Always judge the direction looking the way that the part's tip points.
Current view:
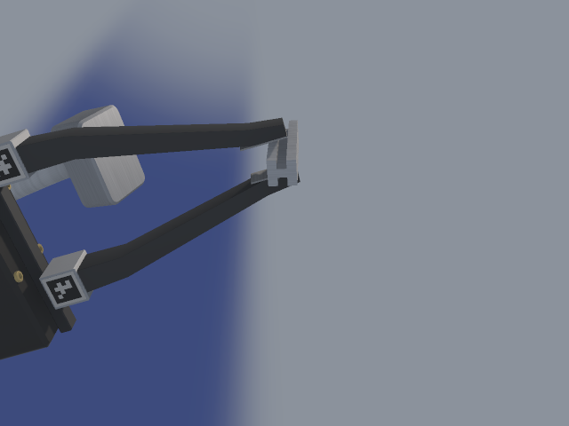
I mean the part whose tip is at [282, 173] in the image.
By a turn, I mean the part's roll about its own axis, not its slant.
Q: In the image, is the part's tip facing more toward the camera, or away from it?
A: toward
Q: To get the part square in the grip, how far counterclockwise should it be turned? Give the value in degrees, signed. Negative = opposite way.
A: -13
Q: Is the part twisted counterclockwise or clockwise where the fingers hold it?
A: counterclockwise
